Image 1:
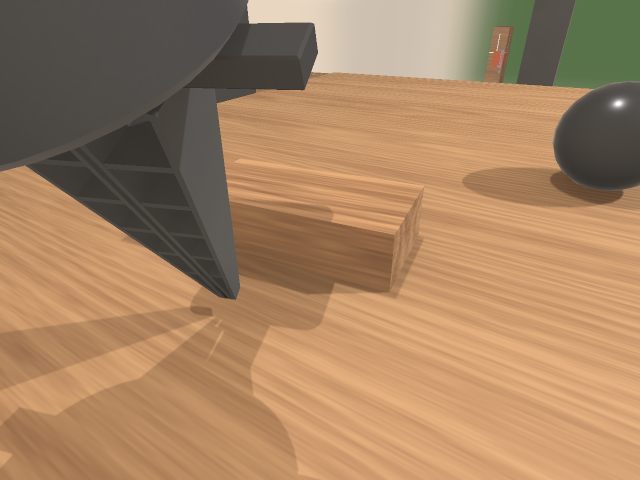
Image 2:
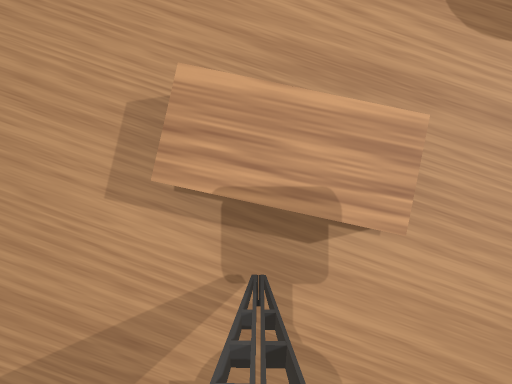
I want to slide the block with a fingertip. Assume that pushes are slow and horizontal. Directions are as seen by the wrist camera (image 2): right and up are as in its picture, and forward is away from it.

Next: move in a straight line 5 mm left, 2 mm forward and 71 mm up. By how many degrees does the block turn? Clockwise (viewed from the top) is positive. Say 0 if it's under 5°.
29

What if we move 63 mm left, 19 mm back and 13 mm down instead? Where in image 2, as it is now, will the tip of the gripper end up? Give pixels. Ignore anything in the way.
(110, 325)

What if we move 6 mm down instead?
(258, 291)

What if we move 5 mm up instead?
(259, 268)
